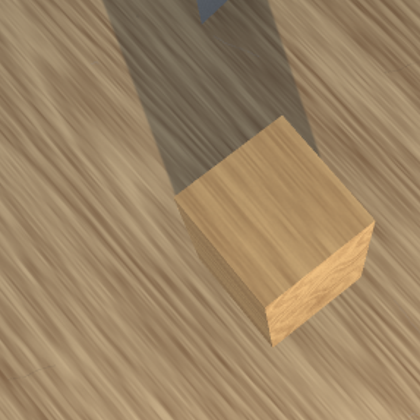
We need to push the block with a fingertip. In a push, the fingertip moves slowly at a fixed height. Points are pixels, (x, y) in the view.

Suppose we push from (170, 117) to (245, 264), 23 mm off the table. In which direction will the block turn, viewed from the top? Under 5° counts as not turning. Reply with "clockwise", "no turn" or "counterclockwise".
counterclockwise
